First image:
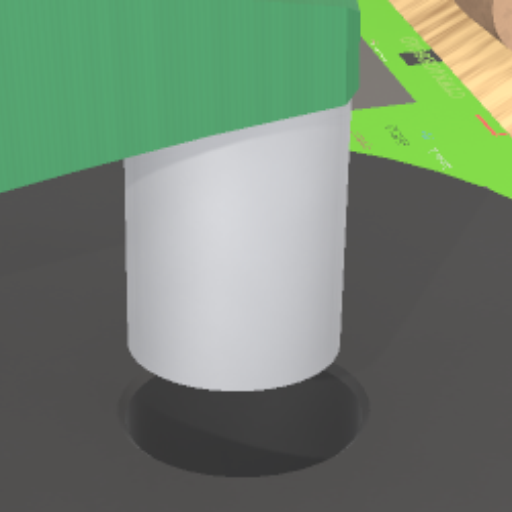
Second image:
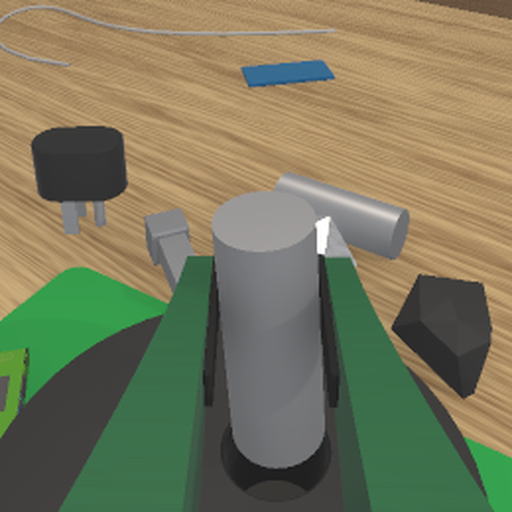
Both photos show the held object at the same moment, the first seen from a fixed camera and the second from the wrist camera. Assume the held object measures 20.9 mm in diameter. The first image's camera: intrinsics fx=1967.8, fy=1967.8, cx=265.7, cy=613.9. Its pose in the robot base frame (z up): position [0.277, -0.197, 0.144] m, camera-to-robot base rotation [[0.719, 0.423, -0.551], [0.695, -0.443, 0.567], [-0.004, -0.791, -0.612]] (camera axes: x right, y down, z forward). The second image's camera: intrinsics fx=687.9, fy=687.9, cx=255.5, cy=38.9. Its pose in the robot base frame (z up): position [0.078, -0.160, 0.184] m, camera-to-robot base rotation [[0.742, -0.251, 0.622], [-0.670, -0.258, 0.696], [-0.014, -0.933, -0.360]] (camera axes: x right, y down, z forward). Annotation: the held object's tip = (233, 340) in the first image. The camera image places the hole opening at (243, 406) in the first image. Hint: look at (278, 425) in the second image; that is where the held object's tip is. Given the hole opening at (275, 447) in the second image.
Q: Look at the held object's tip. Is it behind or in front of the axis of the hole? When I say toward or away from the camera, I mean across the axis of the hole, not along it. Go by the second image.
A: In front
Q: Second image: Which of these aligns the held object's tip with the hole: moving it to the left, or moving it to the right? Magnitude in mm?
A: 0.6 mm left
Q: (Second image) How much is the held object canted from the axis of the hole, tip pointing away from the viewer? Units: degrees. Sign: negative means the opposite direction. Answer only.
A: -2
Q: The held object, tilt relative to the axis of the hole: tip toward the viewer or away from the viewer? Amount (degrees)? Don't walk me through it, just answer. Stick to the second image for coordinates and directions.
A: 2° toward
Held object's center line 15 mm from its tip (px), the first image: (235, 197)
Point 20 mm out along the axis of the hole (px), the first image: (241, 226)
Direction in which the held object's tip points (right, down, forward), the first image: [-0.02, 0.82, 0.57]
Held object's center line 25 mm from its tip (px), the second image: (272, 337)
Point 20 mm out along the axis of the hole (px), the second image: (275, 382)
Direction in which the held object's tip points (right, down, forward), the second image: [0.06, 0.94, 0.33]
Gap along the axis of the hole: 8.0 mm
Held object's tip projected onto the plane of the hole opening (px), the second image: (278, 451)
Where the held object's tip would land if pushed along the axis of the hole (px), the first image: (235, 410)
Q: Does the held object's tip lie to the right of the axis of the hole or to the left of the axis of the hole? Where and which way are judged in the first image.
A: Left
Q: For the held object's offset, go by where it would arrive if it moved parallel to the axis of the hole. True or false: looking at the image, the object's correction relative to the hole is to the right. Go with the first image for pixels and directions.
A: True
